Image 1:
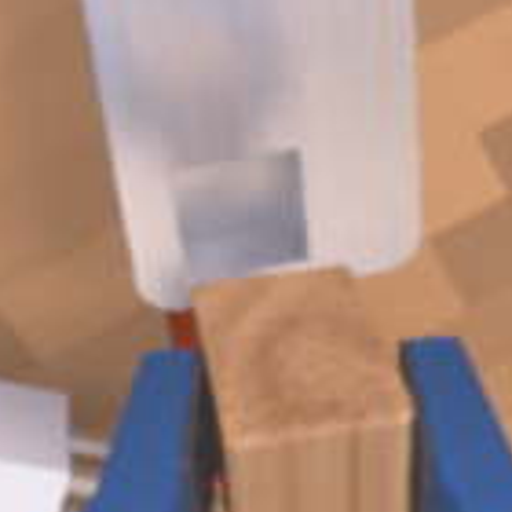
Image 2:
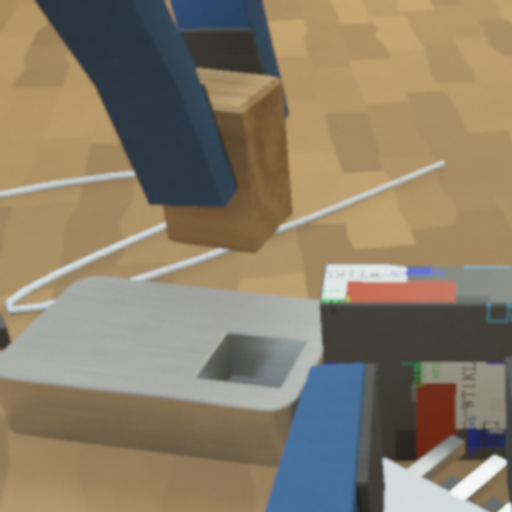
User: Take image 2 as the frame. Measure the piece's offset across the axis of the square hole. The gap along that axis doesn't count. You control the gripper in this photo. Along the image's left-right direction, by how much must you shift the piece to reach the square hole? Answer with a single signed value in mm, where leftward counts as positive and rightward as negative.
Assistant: -1 mm
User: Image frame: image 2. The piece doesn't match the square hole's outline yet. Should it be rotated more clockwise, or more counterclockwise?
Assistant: It should be rotated more counterclockwise.
